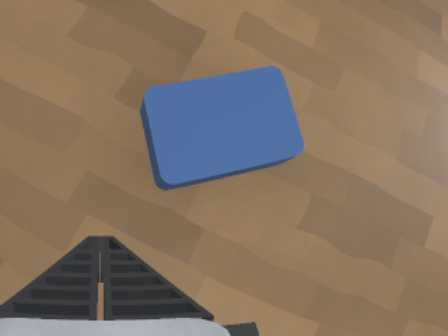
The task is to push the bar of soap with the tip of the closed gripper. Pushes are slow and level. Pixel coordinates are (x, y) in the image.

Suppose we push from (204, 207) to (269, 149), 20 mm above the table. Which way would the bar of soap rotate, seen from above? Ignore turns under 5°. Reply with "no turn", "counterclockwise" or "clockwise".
counterclockwise
